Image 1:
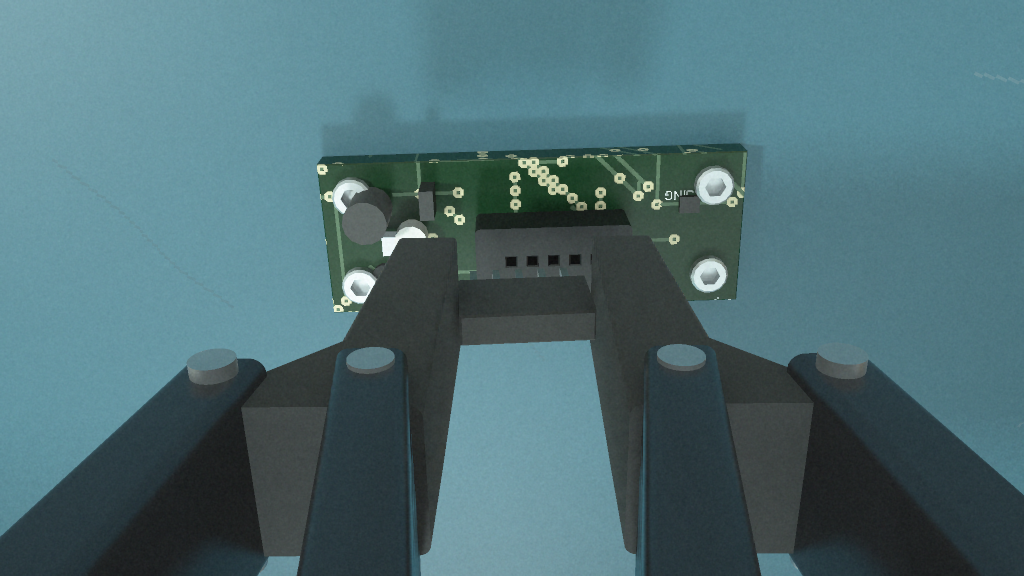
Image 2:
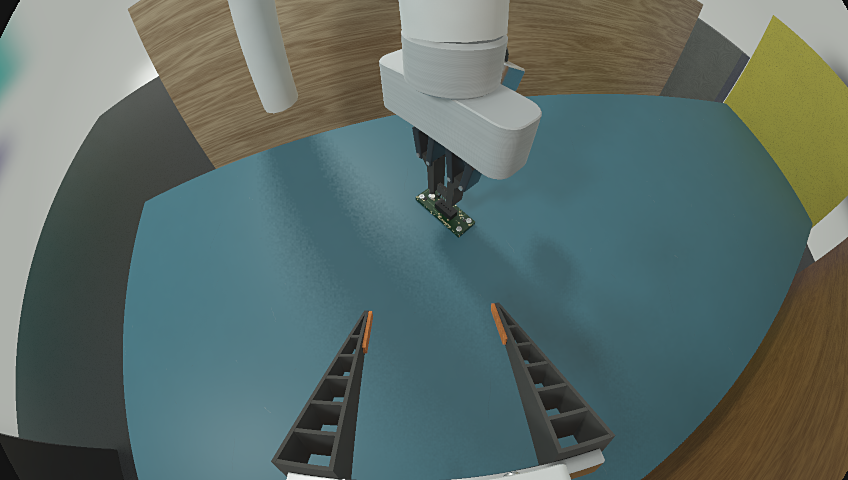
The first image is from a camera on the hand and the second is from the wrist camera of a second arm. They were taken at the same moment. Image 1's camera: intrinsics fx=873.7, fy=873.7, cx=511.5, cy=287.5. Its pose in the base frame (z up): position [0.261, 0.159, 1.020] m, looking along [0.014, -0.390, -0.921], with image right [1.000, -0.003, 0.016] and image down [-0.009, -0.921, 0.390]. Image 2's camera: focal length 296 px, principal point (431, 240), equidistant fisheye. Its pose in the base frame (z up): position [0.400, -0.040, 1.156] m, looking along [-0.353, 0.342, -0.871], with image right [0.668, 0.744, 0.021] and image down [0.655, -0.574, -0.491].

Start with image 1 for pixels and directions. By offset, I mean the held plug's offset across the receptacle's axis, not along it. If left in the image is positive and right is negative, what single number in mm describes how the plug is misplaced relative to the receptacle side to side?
+6 mm
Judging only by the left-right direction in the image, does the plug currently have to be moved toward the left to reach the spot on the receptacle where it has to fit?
No
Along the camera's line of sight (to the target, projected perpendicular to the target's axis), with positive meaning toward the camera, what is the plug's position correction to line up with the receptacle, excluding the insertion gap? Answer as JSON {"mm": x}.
{"mm": -2}
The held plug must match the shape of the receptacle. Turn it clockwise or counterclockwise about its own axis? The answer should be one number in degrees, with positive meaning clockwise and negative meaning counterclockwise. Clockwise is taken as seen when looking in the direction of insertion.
-0.8
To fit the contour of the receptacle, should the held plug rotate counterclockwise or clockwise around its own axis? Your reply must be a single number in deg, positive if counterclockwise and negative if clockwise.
0.8
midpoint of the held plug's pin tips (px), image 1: (518, 272)
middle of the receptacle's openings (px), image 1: (553, 260)
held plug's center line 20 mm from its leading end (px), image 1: (528, 328)
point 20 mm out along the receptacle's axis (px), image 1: (562, 311)
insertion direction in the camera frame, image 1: [-0.02, -0.39, 0.92]
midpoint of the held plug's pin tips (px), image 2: (443, 199)
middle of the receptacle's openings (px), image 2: (446, 206)
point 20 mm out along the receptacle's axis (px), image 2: (447, 196)
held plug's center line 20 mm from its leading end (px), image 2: (445, 188)
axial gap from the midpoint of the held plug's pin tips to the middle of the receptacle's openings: 8 mm
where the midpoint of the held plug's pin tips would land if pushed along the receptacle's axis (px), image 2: (443, 203)
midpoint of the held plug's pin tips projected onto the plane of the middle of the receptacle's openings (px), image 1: (517, 255)
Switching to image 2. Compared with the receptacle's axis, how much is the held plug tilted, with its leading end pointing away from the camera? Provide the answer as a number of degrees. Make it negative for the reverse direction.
2.0
